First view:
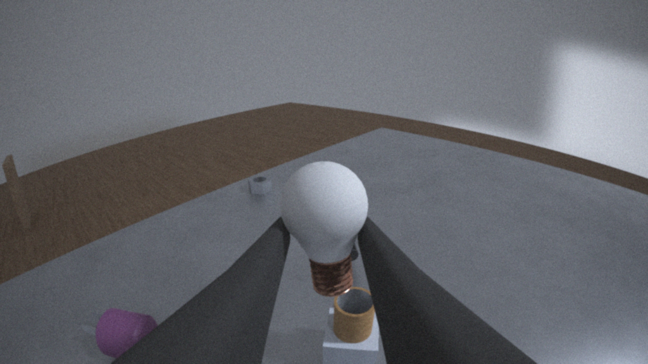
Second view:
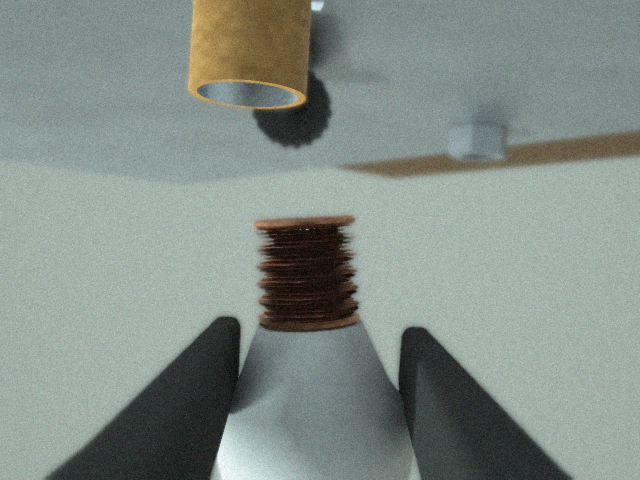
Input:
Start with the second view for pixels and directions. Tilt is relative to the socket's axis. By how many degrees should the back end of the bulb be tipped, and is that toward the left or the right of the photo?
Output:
6°, toward the left.
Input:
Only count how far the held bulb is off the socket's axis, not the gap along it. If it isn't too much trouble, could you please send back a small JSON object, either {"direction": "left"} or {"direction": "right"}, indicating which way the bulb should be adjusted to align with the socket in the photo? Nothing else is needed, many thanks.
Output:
{"direction": "left"}
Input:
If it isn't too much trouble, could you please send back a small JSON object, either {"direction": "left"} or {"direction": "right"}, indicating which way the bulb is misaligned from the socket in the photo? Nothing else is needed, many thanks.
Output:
{"direction": "right"}
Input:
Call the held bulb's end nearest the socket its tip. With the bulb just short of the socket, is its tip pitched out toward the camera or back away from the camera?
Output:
Out toward the camera
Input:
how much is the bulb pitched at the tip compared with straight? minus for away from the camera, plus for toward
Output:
+5°
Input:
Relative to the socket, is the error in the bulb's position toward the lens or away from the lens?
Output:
Toward the lens
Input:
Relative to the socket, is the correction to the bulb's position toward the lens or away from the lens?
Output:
Away from the lens
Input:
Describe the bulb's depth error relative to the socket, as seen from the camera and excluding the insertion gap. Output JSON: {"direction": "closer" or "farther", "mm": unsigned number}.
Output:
{"direction": "closer", "mm": 12.4}
